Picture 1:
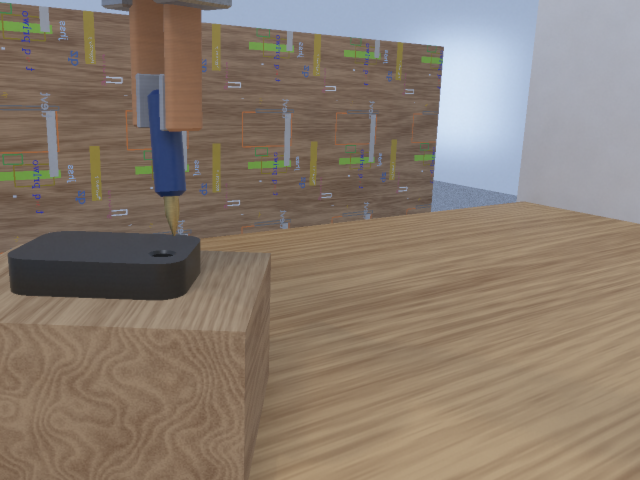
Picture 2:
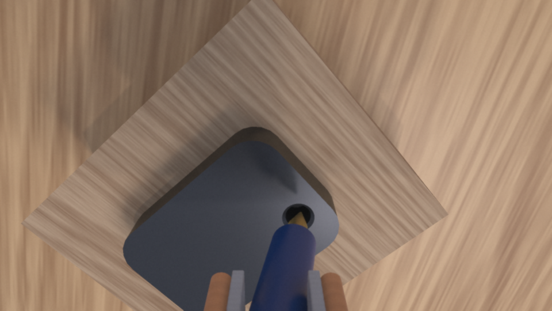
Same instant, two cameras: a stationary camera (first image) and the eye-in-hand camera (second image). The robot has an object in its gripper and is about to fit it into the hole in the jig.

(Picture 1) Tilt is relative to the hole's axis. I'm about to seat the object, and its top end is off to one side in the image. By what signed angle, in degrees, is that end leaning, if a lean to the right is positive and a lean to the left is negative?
-3.2°
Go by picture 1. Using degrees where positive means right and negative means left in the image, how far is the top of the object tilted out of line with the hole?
-3.2°
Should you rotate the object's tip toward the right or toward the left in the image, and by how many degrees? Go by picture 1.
Toward the left, 3.2°
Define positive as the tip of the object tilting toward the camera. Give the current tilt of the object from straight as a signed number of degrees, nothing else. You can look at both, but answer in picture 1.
9.0
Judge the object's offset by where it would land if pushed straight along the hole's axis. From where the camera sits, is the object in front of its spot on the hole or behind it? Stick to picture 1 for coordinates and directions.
behind
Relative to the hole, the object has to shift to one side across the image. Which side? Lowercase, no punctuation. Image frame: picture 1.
left
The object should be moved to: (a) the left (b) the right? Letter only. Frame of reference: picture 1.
a
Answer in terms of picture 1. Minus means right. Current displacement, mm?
-4.6 mm
